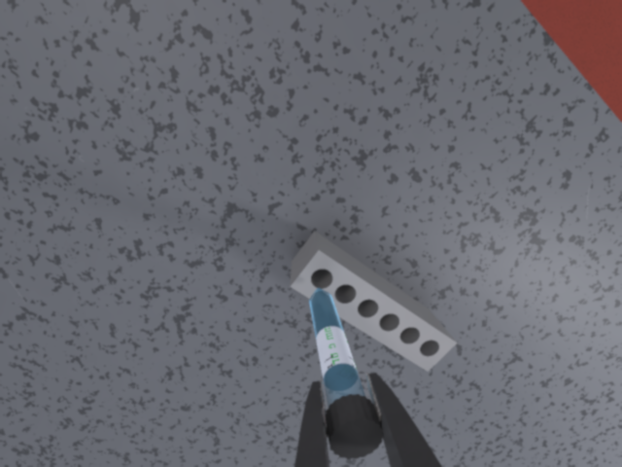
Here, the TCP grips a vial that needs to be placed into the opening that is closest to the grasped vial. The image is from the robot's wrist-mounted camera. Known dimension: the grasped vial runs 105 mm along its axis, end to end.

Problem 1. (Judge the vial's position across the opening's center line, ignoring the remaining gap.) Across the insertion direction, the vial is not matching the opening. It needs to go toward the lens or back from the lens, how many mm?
Toward the lens, 4.6 mm.
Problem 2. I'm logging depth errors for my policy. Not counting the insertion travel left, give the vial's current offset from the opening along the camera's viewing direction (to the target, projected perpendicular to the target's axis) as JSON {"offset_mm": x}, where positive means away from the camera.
{"offset_mm": 4.6}
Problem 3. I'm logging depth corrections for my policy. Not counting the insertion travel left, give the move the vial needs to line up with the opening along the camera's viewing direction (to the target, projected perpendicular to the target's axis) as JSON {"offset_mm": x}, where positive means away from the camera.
{"offset_mm": -4.6}
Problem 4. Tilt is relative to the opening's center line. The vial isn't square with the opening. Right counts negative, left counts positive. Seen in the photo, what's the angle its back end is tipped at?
-3°
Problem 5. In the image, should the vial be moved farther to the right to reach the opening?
Yes
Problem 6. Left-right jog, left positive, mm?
-4.0 mm
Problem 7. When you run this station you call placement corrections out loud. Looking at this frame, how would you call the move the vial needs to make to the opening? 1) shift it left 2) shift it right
2
